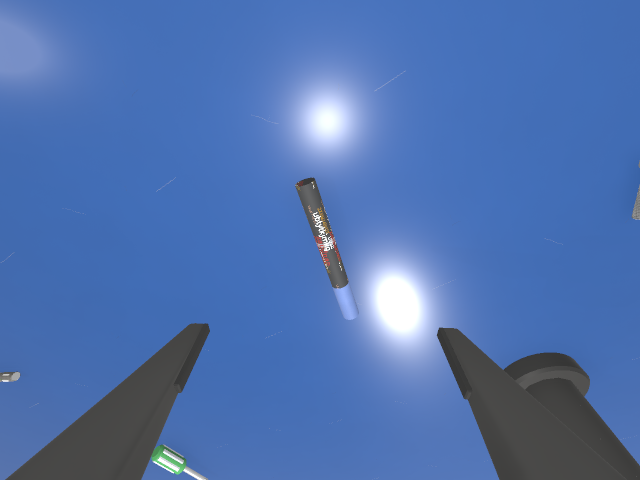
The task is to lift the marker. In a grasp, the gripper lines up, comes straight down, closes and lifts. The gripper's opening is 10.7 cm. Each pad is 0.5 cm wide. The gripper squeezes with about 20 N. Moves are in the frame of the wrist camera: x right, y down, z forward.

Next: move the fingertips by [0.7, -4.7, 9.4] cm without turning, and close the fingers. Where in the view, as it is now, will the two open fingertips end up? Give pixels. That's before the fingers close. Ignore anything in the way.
[263, 232] and [396, 234]

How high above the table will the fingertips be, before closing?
1.6 cm

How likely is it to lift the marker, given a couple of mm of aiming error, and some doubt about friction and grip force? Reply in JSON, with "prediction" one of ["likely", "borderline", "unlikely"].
{"prediction": "unlikely"}
